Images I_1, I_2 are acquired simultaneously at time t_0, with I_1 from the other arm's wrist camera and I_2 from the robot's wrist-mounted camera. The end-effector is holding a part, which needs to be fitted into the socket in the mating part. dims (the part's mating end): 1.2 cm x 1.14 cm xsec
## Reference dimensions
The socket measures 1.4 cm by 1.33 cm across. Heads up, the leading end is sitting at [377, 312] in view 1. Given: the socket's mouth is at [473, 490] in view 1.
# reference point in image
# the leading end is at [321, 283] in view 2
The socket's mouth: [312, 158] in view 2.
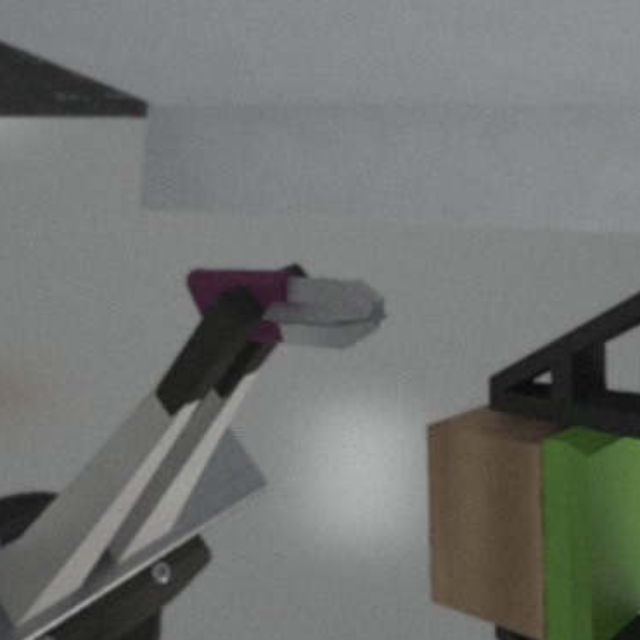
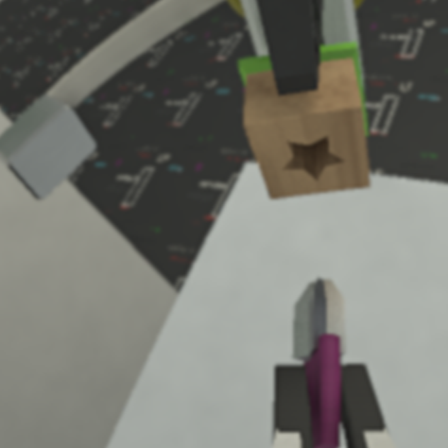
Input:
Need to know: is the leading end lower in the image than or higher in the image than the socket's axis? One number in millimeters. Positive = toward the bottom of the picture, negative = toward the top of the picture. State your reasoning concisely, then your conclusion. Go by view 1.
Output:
Leading end at [377, 312], socket at [473, 490]
Gap along the axis ≈ 15.7 mm
Pushed straight in, it lands at [460, 319]
Its miss has a component of 166.7 px toward the top of the picture
Scale that way ≈ 6.92 px/mm
Offset = 166.7 / 6.92 = 24.1 mm
Final answer: -24.1
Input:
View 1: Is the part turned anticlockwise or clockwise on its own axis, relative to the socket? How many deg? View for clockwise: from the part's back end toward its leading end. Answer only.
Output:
clockwise, 28°
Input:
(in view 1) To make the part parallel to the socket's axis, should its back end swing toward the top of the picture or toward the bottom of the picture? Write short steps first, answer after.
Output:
Leading end at [377, 312]
30 mm back along its center line: [245, 305]
If it were straight, that would be at [250, 301]
The difference has a component of 4.6 px toward the bottom of the picture
At about 5.55 px/mm, that's 4.6 / 5.55 = 0.8 mm
Its back end leans asin(0.8 / 30) = 2° that way, so its leading end points toward the top of the picture
Final answer: up
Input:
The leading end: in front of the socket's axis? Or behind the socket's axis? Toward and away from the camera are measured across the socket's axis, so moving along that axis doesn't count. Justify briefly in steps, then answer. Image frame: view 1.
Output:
View 1: leading end at [377, 312], socket at [473, 490]
View 2: leading end at [321, 283], socket at [312, 158]
Let g be the gap along the axis, d the offset away from view 1's camera, and s the offset downward in view 1
s ≈ -24.1 mm
In view 1 it looks 19.4 mm out along the axis: 0.85 g - 0.52 d - 0.05 s = 19.4
In view 2 it looks 0.4 mm across the axis (right is positive): 0.93 d - 0.37 s = 0.4
Solving: g = 15.8 mm, d = -9.2 mm
Final answer: in front
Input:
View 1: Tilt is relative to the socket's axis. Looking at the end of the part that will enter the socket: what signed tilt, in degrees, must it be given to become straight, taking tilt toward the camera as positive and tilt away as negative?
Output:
2°
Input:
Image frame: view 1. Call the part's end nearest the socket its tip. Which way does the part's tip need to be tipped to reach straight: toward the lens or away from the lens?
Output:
Toward the lens, by 2°.
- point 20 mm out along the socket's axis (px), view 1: [370, 465]
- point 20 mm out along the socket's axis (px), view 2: [316, 231]
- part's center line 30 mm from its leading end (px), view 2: [320, 403]
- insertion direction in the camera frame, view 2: [0.01, -0.88, 0.47]
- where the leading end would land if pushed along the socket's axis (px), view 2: [318, 230]
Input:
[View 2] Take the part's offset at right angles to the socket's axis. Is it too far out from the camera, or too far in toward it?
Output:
Too far out from the camera, 25.8 mm.
